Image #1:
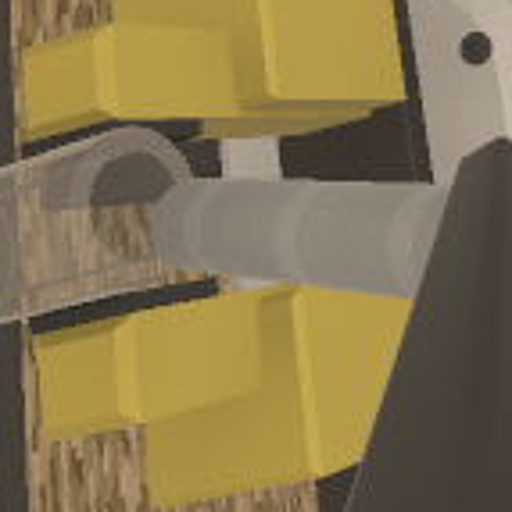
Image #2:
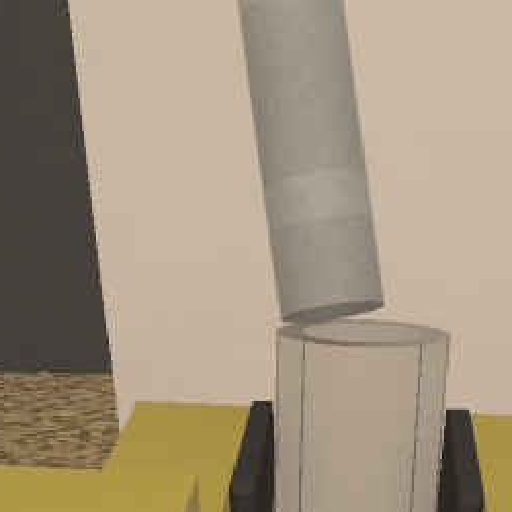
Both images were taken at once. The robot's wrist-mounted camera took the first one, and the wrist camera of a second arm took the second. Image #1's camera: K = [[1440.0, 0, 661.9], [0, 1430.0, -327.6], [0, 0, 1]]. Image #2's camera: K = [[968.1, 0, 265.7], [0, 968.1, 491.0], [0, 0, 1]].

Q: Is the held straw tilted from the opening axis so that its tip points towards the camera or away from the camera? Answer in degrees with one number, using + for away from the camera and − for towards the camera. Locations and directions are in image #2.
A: -16
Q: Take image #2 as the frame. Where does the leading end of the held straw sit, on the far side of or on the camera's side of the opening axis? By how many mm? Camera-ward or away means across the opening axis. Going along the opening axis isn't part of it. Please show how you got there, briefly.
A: Image #2: tip at (332, 312), opening at (362, 332)
Image #1: tip at (193, 222), opening at (135, 205)
Let g be the gap along the axis, d the offset away from image #2's camera, and s the offset to the right in image #2
s ≈ -2.9 mm
In image #2 it looks 1.7 mm out along the axis: 0.99 g + 0.16 d = 1.7
In image #1 it looks 5.4 mm out along the axis: 0.63 g - 0.77 d + 0.09 s = 5.4
Solving: g = 2.6 mm, d = -5.3 mm
Answer: 5.3 mm to the camera's side
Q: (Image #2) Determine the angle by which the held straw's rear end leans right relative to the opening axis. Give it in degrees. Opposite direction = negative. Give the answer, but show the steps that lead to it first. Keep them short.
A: Tip at (332, 312)
20 mm back along its center line: (302, 92)
If it were straight, that would be at (340, 73)
The difference has a component of 39.8 px left
At about 11.46 px/mm, that's 39.8 / 11.46 = 3.5 mm
Its rear end leans asin(3.5 / 20) = 10° that way, so its tip points right
Answer: -10
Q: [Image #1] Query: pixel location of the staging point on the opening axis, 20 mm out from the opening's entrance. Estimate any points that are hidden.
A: (266, 166)
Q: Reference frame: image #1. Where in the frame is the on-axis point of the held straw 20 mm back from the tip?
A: (283, 230)
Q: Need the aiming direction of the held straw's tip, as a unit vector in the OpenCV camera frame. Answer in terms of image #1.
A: [-0.67, 0.23, 0.70]
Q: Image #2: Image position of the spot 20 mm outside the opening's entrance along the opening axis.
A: (372, 109)
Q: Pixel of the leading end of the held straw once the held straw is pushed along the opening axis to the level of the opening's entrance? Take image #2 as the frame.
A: (331, 340)
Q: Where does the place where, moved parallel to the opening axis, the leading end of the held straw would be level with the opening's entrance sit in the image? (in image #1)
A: (177, 227)
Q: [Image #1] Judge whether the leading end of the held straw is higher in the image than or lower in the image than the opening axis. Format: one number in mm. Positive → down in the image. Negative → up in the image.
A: 3.4
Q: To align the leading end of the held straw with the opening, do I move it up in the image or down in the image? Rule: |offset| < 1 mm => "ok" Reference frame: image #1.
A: Up
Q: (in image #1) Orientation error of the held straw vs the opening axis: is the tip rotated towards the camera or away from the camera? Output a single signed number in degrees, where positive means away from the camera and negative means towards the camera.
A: 17
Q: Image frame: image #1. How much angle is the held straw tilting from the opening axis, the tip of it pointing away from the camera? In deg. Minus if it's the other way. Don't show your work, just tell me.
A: 17
